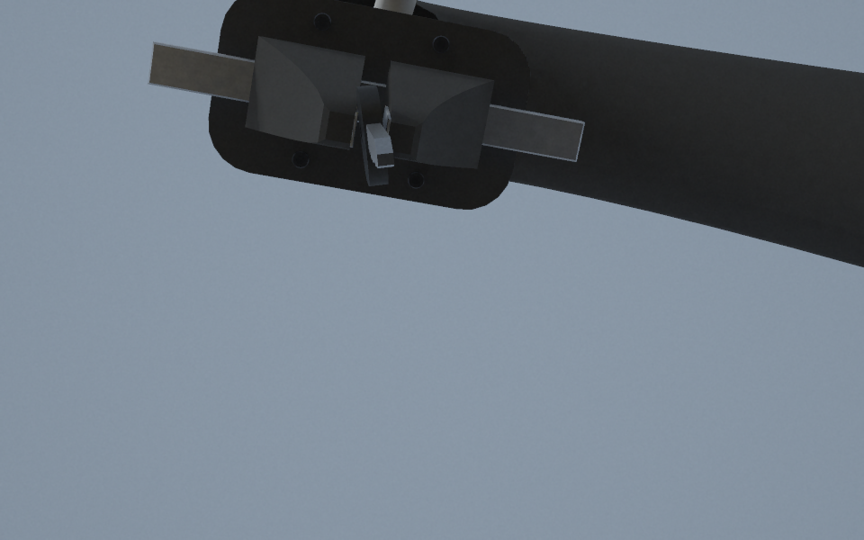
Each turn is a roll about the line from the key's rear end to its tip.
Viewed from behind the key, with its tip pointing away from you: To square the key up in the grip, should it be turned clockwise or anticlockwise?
anticlockwise
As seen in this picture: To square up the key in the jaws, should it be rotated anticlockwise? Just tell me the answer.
no
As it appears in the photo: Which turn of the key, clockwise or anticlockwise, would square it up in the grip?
clockwise
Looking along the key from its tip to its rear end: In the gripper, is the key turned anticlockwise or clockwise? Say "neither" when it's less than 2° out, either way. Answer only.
anticlockwise
